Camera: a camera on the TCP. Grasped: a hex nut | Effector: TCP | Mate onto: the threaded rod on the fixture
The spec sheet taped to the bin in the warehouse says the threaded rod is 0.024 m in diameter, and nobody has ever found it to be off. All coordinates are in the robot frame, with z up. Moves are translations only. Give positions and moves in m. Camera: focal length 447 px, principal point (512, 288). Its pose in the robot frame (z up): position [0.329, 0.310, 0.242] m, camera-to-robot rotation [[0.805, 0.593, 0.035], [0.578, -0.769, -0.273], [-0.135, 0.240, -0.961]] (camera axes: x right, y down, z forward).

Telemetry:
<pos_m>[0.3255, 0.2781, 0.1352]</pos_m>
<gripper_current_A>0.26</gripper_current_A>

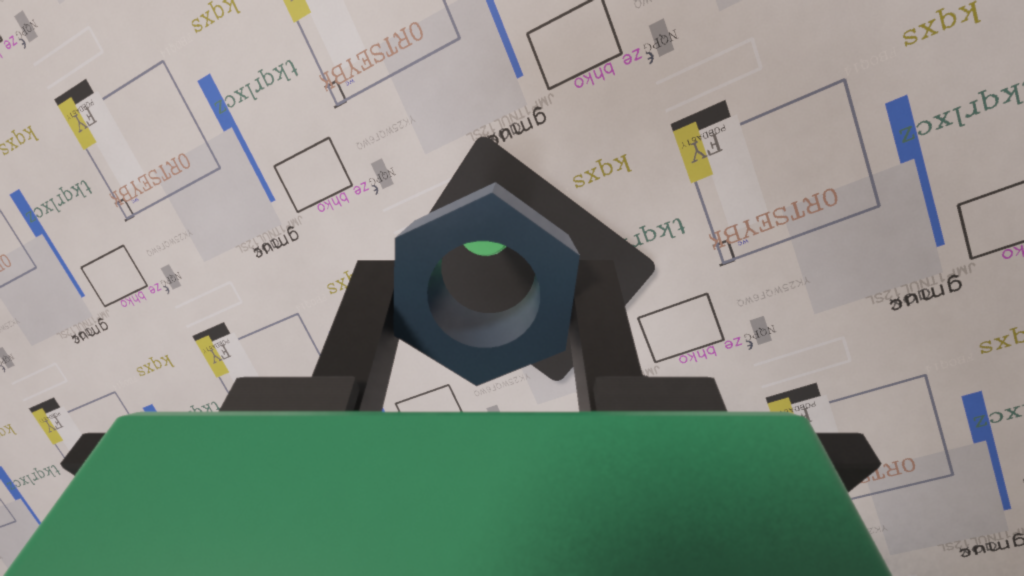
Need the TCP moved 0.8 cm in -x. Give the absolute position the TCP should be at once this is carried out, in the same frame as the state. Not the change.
[0.3175, 0.2781, 0.1352]

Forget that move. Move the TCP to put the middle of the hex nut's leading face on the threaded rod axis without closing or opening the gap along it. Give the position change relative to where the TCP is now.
[-0.0139, -0.0072, 0.0000]
